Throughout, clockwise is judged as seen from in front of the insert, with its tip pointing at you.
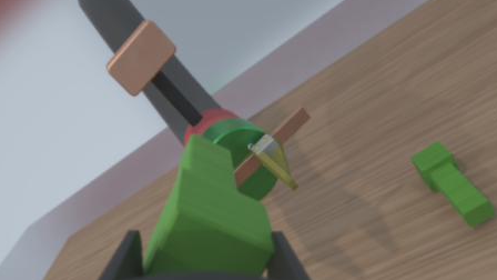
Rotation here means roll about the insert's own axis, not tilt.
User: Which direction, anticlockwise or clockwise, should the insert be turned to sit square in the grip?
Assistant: clockwise
